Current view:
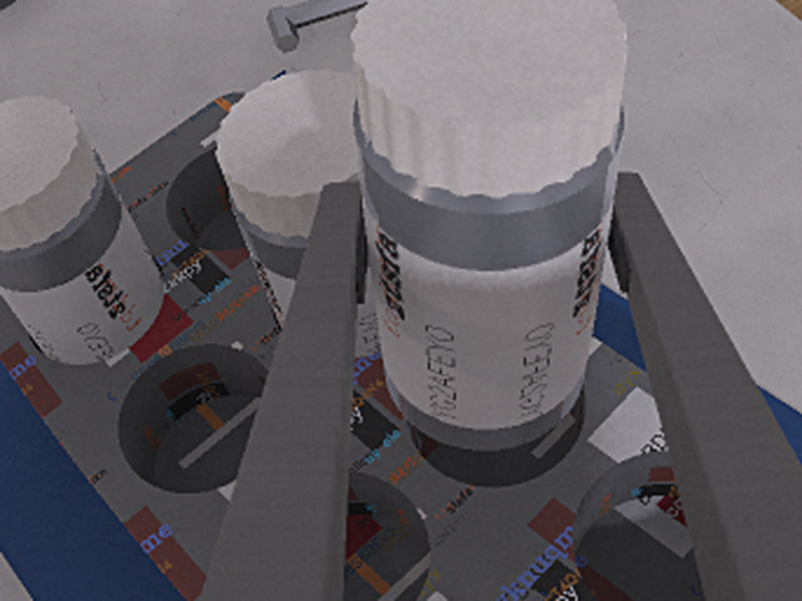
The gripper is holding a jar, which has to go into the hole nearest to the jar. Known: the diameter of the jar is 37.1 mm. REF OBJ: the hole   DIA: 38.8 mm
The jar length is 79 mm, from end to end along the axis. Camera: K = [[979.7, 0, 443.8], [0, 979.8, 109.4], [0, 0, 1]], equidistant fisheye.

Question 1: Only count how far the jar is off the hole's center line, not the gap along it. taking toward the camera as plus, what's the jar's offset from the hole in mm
+7.3 mm

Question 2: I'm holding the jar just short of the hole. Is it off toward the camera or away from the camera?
It's off toward the camera.

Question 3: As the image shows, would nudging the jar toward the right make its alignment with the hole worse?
No

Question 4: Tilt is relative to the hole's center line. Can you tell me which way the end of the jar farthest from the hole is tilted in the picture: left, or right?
Right
